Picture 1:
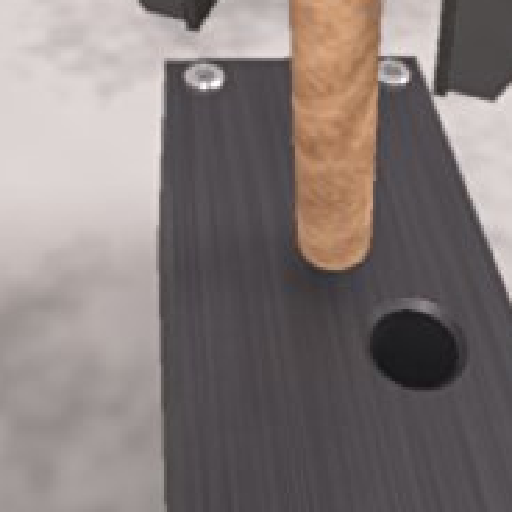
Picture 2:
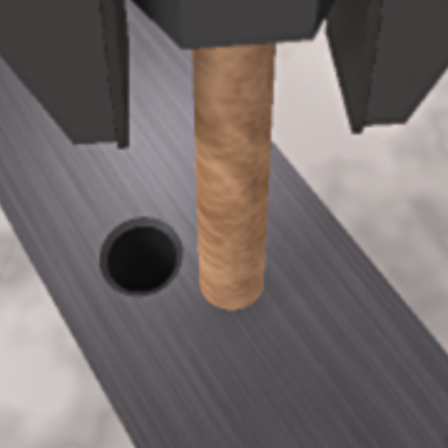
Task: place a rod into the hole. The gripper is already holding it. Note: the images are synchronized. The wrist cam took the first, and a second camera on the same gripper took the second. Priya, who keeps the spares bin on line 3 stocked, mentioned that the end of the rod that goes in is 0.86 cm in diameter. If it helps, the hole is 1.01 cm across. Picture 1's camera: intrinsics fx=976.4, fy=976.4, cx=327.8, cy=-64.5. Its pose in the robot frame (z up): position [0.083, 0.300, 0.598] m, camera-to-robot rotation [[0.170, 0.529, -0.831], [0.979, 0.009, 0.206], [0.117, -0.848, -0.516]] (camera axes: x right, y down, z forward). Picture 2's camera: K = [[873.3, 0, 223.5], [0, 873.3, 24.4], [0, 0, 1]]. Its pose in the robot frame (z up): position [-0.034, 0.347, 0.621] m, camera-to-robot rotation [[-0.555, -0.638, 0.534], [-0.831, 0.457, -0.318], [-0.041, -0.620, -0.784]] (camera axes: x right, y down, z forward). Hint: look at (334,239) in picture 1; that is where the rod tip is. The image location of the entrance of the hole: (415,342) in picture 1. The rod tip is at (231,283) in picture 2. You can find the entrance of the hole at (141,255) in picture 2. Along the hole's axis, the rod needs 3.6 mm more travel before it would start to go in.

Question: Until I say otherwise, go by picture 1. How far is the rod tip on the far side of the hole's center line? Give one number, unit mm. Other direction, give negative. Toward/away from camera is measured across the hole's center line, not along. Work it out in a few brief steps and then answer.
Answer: Picture 1: tip at (334,239), hole at (415,342)
Picture 2: tip at (231,283), hole at (141,255)
Let g be the gap along the axis, d the offset away from picture 1's camera, and s the offset to the right in picture 1
s ≈ -11.5 mm
In picture 1 it looks 7.9 mm out along the axis: 0.61 g + 0.79 d + 0.06 s = 7.9
In picture 2 it looks -7.1 mm out along the axis: 0.42 g - 0.9 d + 0.1 s = -7.1
Solving: g = 3.4 mm, d = 8.2 mm
So: 8.2
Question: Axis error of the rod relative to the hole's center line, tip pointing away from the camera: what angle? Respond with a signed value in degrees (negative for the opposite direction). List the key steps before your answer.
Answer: If it were straight, the rod would be seen about 42° from end-on
It's seen about 32° from end-on
Its top leans 42 - 32 = 10° closer to the camera, so its tip points farther from the camera
So: 10
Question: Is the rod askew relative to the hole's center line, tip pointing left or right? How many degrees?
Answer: Right, 5°
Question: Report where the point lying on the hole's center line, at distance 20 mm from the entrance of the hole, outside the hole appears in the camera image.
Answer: (447,216)
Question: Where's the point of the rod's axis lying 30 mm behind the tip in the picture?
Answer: (335,69)
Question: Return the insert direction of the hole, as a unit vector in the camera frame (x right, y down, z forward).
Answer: [-0.12, 0.85, 0.52]
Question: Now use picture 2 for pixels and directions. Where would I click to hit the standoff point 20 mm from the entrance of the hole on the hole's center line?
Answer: (122,189)
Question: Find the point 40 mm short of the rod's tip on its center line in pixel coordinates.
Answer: (233,65)
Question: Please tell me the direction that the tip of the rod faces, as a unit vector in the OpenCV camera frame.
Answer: [0.00, 0.76, 0.65]
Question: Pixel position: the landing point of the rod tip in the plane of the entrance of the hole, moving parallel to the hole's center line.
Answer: (232,293)
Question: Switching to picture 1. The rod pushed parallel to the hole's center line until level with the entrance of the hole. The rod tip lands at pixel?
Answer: (330,260)
